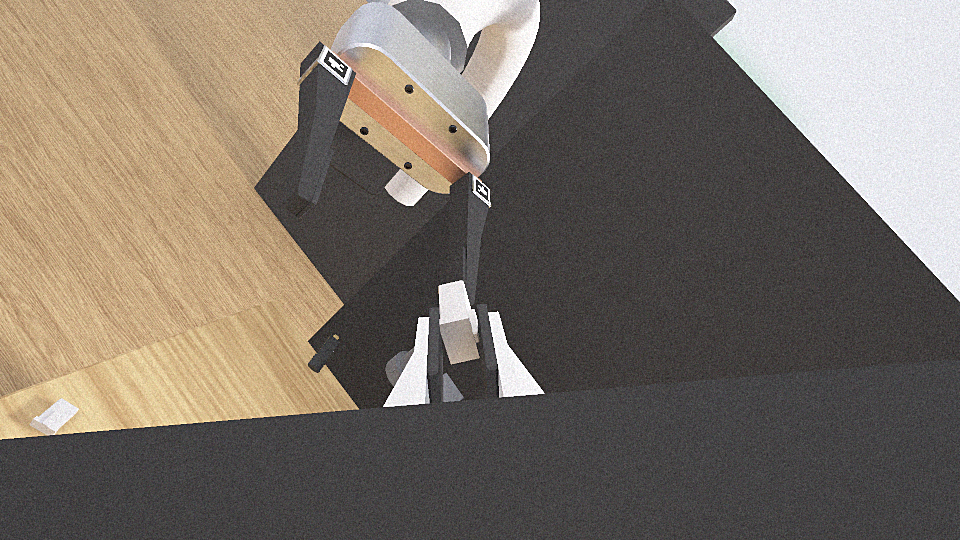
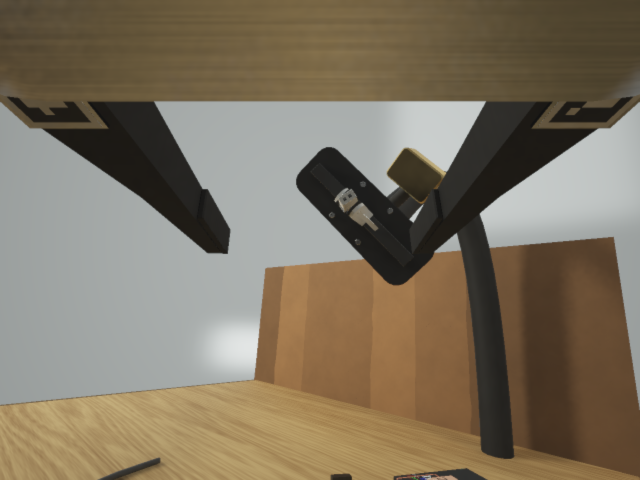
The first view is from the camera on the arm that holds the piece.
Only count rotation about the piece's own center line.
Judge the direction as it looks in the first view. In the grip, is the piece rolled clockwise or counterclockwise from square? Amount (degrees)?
counterclockwise, 10°
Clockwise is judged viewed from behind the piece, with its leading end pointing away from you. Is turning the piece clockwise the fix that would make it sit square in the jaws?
yes
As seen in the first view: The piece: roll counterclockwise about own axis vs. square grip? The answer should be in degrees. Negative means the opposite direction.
10
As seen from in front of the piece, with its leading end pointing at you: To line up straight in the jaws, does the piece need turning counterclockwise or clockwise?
counterclockwise
